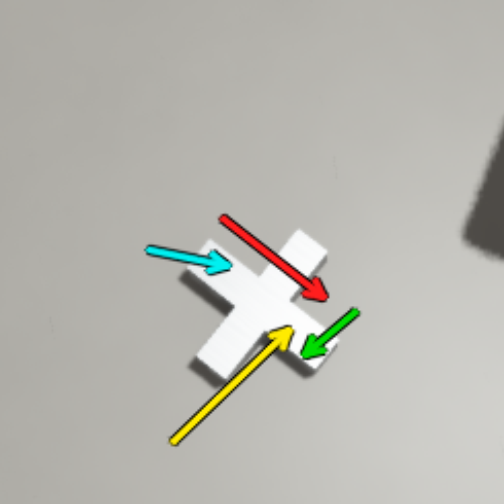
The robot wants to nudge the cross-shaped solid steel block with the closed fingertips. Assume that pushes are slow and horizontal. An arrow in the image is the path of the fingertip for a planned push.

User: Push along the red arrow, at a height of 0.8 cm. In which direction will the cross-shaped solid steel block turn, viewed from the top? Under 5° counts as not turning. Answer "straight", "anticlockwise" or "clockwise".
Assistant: clockwise
